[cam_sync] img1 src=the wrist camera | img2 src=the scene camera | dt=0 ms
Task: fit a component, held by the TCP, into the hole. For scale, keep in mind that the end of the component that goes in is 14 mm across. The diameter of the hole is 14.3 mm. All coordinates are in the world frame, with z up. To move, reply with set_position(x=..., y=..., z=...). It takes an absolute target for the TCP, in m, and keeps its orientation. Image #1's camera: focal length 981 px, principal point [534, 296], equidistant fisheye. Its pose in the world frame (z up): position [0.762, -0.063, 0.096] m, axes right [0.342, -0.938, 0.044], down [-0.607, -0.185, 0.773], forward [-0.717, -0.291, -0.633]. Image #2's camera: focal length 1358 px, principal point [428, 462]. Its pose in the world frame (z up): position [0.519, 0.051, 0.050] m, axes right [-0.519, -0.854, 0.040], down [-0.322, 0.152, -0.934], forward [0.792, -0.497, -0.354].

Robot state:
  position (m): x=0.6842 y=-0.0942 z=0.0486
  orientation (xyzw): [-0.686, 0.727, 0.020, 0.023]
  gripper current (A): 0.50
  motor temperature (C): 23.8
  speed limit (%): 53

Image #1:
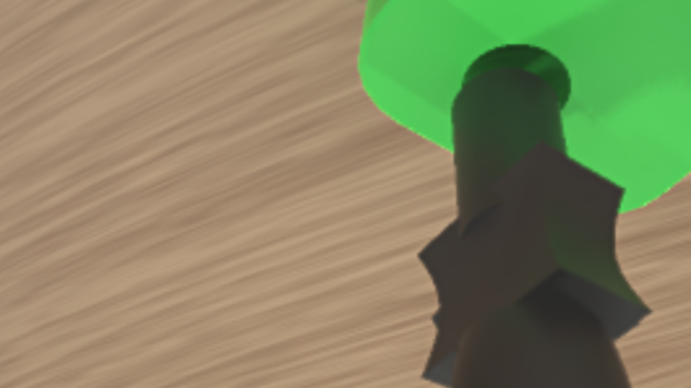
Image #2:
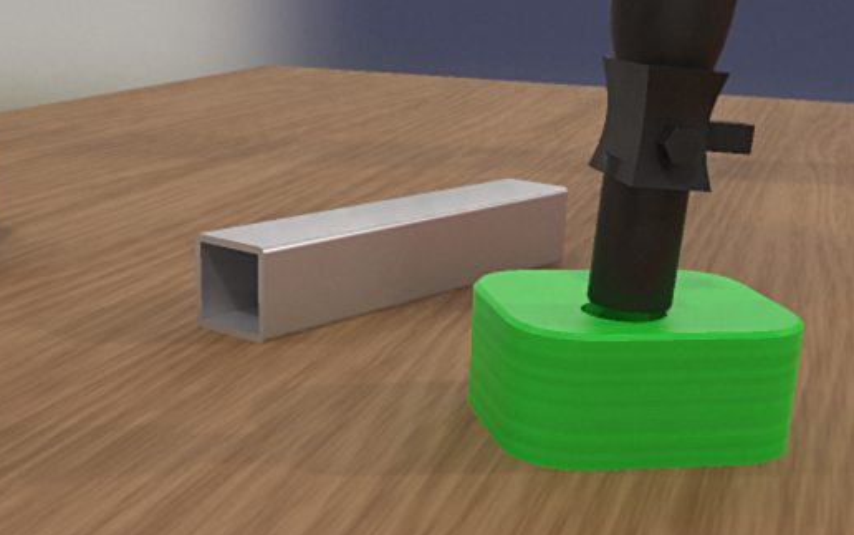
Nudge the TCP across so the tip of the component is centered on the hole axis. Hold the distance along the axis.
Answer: set_position(x=0.6864, y=-0.0951, z=0.0486)

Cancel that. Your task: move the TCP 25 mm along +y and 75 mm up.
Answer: set_position(x=0.6842, y=-0.0692, z=0.1236)
